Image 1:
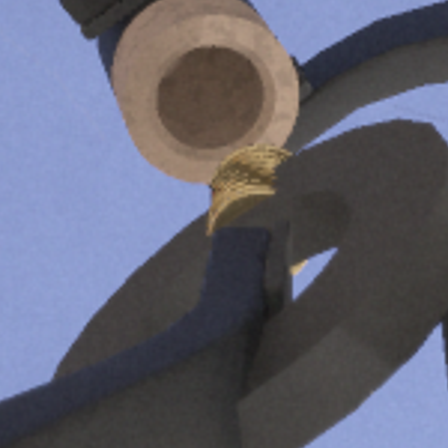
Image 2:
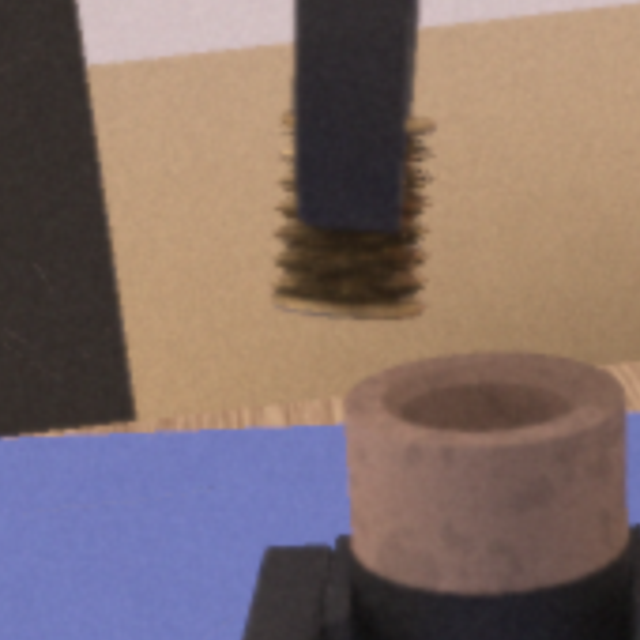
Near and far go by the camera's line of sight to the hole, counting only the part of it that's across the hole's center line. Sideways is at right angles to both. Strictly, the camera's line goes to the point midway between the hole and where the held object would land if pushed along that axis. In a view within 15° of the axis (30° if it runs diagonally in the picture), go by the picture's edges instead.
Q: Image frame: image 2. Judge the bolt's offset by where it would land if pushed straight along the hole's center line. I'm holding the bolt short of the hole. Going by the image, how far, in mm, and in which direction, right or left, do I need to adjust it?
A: 8.2 mm, right
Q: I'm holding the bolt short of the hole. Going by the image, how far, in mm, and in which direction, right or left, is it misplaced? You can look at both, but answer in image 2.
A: 8.2 mm, left
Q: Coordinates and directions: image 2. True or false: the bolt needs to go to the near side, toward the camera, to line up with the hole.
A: True
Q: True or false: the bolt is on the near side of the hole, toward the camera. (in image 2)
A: False
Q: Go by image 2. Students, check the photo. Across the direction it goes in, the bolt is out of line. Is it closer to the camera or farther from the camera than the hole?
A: Farther
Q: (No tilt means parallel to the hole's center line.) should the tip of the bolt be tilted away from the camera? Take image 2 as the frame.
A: yes
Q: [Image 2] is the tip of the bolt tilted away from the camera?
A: no
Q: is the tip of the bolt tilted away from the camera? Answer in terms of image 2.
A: no
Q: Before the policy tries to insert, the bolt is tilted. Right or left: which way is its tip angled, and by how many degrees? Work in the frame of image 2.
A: Left, 7 degrees
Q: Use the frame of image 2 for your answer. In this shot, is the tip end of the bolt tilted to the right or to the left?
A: It's tilted to the left.
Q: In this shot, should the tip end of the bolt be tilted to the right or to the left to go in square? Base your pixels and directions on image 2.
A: It should be tilted to the right.
